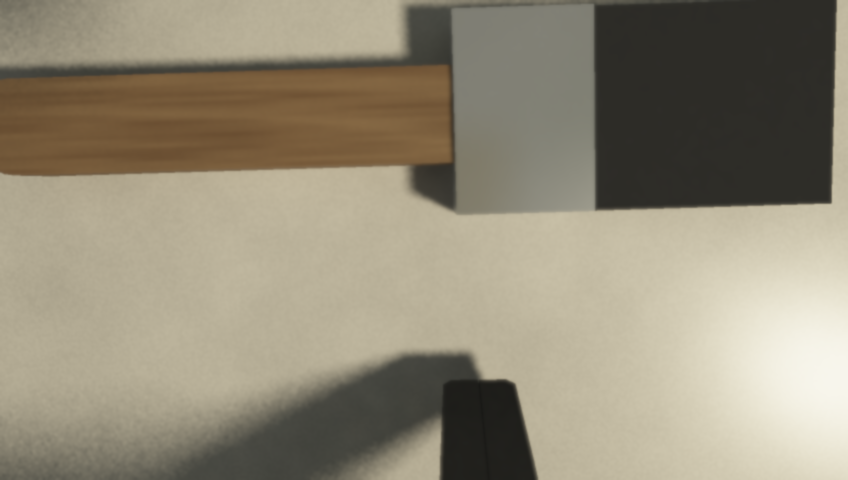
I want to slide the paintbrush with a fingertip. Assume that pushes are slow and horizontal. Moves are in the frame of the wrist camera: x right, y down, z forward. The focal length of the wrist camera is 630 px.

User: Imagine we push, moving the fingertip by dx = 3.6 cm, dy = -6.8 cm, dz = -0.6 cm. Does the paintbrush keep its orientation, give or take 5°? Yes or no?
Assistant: No

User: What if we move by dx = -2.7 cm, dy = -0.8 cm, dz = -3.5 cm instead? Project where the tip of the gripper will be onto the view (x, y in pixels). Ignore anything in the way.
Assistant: (316, 391)
